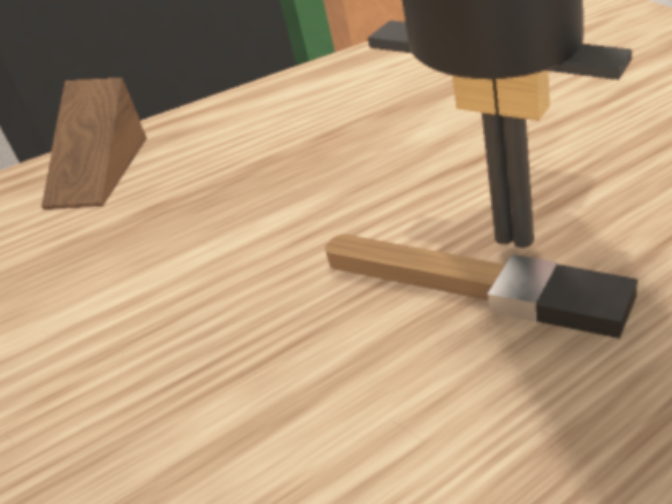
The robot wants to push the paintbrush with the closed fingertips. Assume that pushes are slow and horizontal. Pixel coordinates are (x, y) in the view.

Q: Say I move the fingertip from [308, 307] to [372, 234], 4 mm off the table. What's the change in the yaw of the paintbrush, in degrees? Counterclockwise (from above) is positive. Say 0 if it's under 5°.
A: -18
